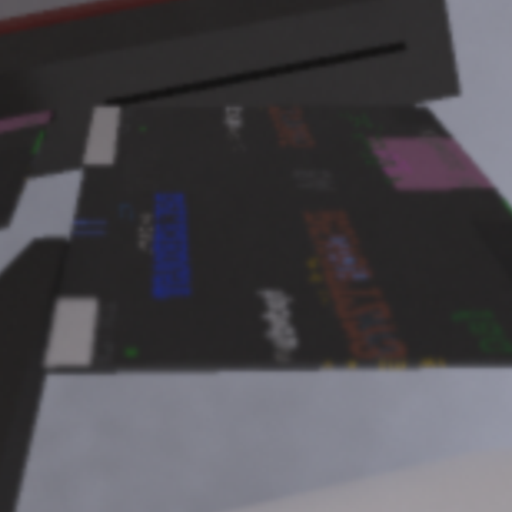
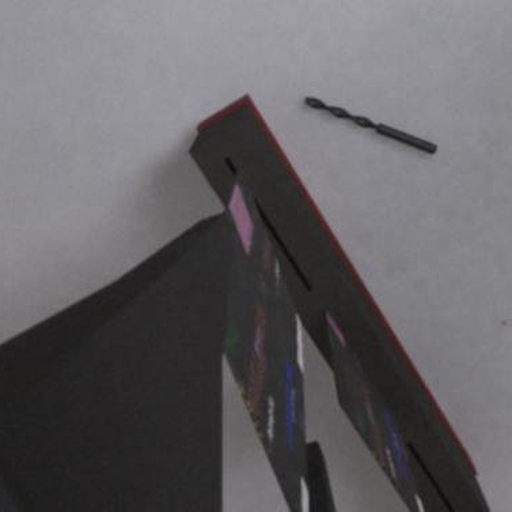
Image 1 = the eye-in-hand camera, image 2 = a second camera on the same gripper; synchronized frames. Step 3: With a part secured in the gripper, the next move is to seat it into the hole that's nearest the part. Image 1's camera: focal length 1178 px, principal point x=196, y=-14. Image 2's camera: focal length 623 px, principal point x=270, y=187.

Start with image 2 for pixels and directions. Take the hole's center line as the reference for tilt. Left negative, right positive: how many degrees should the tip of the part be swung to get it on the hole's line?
-1.6°
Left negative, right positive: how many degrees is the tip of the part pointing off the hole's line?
1.6°
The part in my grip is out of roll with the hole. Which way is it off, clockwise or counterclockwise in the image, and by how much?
Clockwise, by 11.4°.
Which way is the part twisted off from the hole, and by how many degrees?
Clockwise, 11.4°
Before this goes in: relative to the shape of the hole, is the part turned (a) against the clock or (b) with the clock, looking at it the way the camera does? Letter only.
b
